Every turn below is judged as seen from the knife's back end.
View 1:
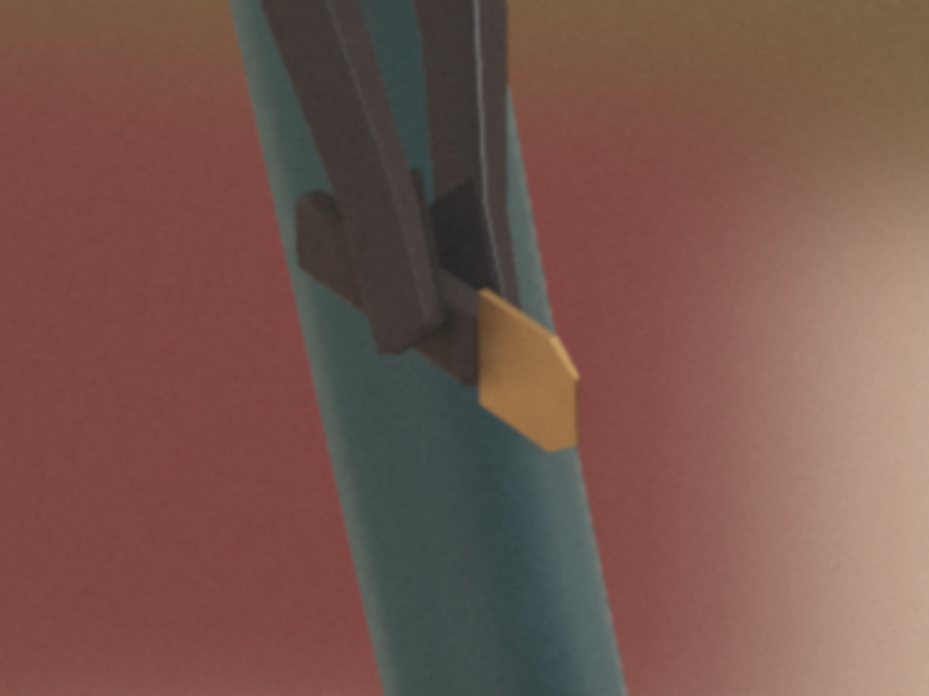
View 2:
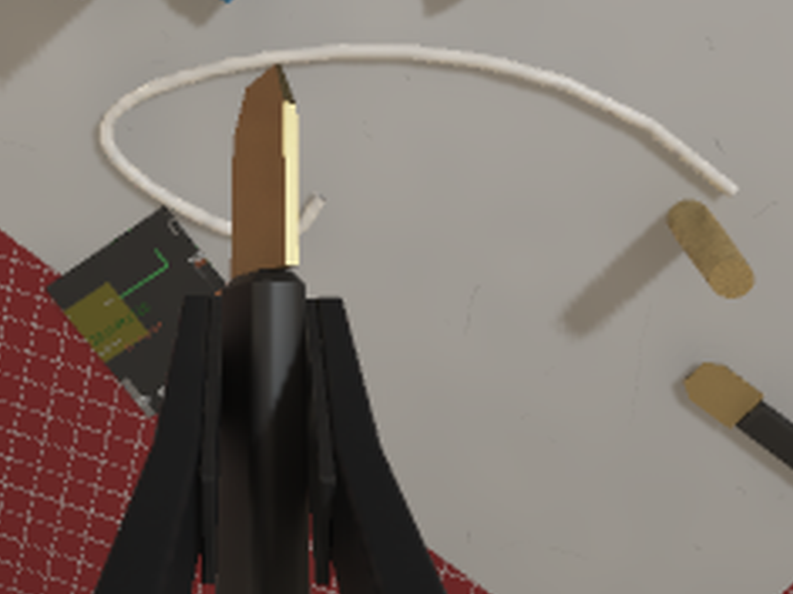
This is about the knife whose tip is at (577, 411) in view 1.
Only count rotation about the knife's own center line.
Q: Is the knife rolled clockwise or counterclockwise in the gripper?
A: clockwise
